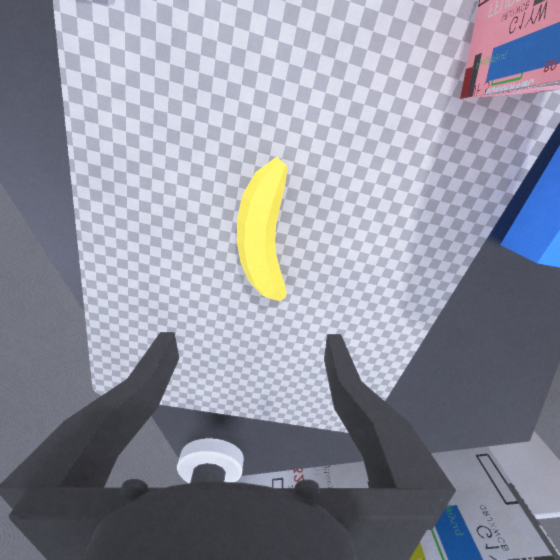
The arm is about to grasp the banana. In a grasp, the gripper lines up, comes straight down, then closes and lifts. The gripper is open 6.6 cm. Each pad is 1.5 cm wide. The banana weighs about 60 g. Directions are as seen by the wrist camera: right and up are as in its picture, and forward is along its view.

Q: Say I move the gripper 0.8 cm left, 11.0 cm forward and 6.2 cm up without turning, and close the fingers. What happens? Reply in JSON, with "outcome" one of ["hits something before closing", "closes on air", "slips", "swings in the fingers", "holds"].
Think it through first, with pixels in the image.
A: Open fingertips: [216, 240] and [294, 242]
Their height above the table: 1.1 cm
Way in: clear.
The fingers overlap it by 1.6 cm from their tips.
Width at the pads: 3.2 cm
Once gripped, the pads press on it head-on.
Weight: about 60 g
Center of mass: [261, 240], 0.5 cm horizontally from the middle of where it's gripped
The pads can hold that.
Answer: {"outcome": "holds"}

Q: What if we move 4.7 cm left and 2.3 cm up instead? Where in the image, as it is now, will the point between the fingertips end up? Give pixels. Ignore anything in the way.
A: [147, 295]

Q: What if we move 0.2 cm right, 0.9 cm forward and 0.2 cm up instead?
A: [256, 337]
